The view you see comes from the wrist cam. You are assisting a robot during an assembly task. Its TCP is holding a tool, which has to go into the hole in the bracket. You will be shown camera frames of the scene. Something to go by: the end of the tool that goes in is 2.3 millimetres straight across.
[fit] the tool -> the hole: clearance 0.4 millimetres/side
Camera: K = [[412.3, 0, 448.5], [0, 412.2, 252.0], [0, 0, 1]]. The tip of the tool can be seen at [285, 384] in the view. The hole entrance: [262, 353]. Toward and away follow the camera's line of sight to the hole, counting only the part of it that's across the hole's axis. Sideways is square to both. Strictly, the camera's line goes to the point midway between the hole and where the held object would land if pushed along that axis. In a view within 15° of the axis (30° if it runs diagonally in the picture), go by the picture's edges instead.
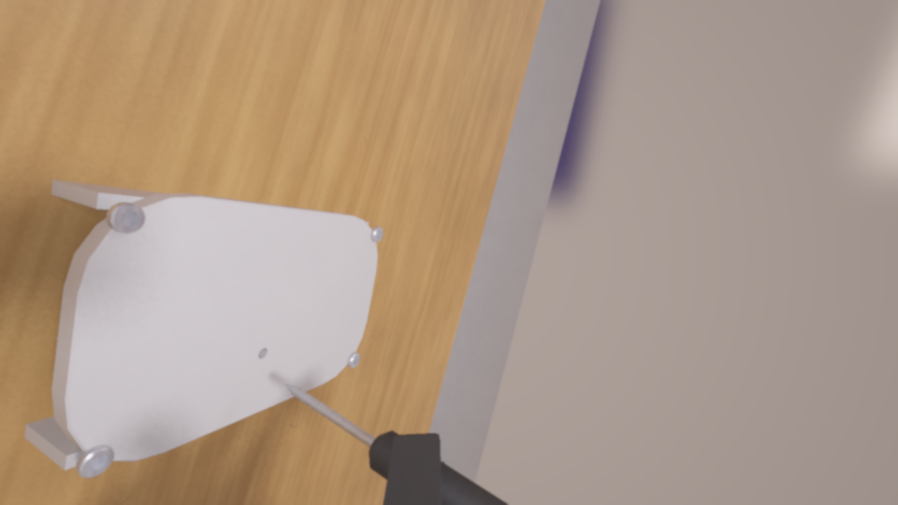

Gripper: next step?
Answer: Tilt the tool's back end 7 deg toward the top of the picture, pivoting on its tip. Move the tool 4.7 mm toward the top of the picture. Then guide it straight in.
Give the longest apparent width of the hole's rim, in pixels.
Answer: 12
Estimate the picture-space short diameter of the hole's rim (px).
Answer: 7
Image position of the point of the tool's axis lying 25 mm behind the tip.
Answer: [357, 432]
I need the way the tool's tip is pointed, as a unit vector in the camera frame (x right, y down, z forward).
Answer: [-0.85, -0.32, 0.42]
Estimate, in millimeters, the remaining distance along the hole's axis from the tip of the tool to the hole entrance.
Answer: 11.6 mm
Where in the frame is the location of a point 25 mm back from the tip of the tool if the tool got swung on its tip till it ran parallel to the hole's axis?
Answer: [363, 420]
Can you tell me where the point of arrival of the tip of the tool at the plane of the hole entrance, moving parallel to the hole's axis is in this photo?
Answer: [254, 369]
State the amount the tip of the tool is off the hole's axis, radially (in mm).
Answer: 4.7
